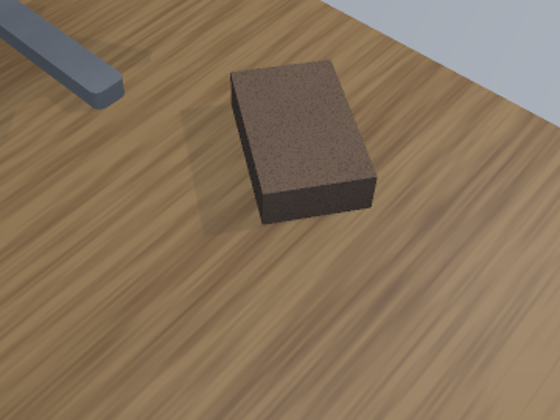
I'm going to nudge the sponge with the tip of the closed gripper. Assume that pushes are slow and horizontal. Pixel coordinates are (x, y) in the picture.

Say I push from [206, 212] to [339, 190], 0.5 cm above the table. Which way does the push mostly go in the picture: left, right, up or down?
right

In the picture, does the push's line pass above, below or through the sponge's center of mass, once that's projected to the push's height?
Below it

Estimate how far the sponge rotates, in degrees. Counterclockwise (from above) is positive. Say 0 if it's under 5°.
43
